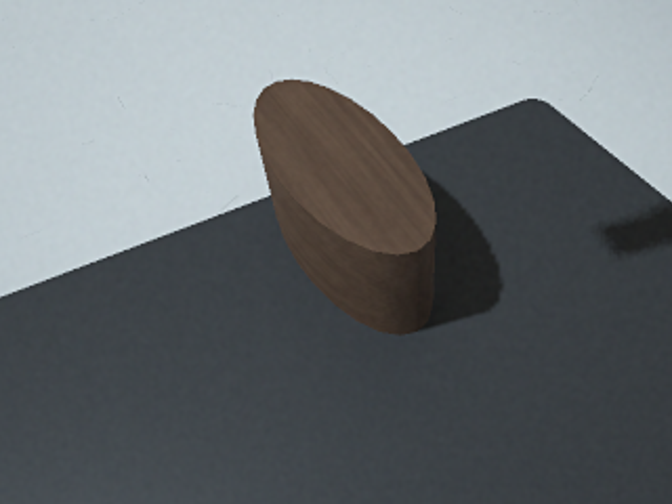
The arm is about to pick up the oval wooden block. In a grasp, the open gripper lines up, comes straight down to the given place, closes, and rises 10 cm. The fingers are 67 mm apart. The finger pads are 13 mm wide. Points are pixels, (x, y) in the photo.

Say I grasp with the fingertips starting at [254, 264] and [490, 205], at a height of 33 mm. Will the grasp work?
Yes
